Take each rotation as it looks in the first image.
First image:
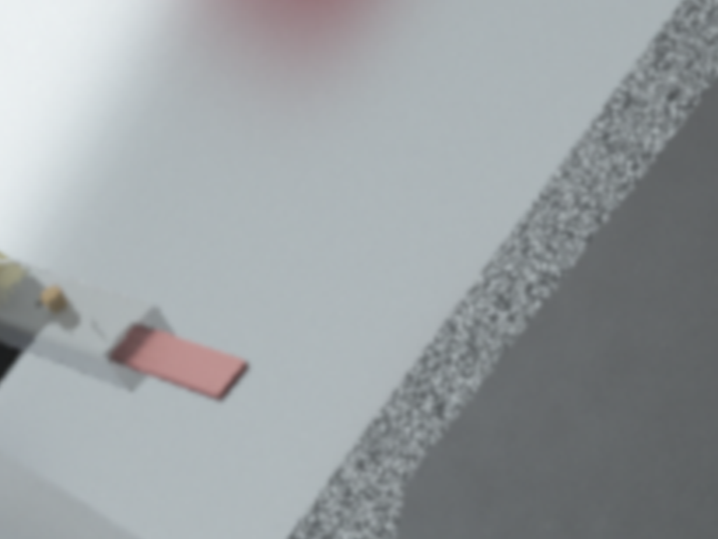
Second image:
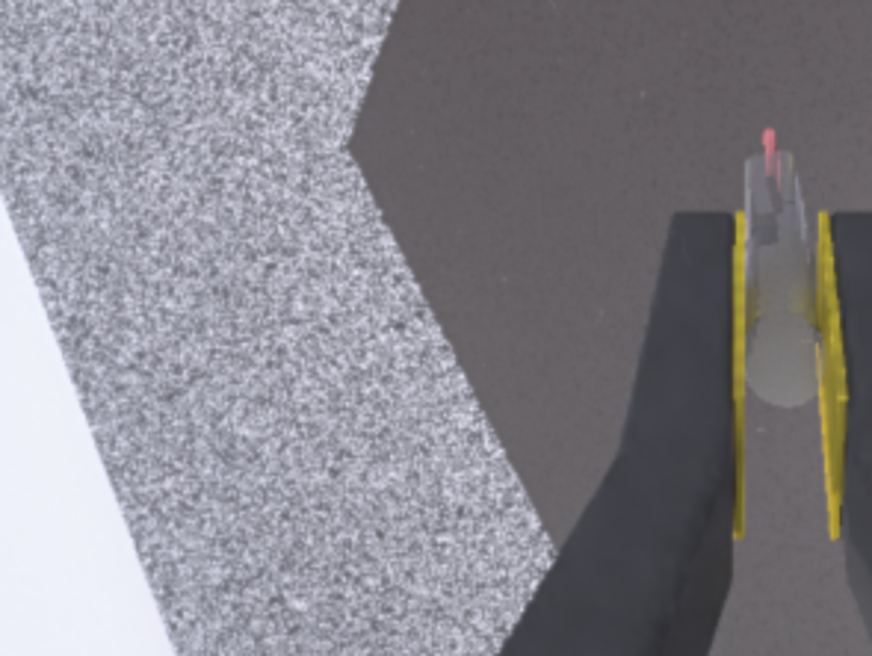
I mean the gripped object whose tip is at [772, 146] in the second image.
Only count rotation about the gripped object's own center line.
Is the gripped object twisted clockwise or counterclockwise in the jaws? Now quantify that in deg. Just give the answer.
12° clockwise
